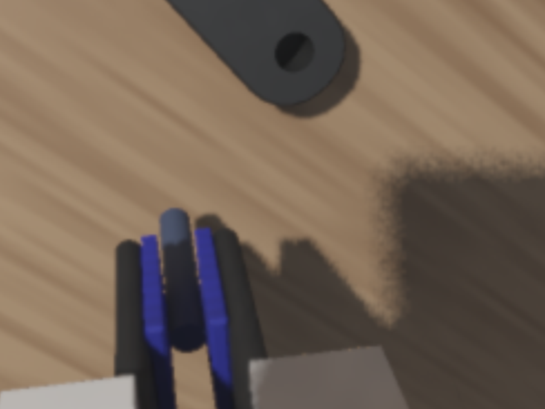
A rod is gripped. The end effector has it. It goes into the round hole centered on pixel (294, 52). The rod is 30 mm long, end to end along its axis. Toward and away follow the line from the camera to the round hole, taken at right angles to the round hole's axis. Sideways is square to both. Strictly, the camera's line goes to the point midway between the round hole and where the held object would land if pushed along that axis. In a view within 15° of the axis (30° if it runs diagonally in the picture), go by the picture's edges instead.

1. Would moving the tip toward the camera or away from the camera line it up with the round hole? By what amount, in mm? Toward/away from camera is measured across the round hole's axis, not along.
toward, 15 mm

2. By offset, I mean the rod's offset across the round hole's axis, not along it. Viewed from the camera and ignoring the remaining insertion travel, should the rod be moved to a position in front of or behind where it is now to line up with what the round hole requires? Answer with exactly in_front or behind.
in_front

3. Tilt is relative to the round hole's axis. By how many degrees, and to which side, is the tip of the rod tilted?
7° to the right

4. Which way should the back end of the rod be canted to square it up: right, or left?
It should be canted right.

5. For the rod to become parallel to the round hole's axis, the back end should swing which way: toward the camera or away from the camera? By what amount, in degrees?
toward, 8°

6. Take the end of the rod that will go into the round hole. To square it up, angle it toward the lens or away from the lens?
Away from the lens

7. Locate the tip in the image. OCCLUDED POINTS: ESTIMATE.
(174, 220)

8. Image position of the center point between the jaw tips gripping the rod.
(182, 291)

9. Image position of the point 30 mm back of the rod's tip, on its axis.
(187, 336)

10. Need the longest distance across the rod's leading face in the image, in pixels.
31 px

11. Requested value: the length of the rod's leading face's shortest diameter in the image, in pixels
25 px

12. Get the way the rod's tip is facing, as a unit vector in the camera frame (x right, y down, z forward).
[-0.07, -0.48, 0.88]

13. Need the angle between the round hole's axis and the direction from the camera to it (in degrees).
19°

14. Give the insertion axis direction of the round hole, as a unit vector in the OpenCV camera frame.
[-0.11, -0.31, 0.94]

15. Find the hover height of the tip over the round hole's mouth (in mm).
2 mm

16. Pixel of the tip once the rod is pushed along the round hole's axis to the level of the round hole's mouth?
(173, 216)
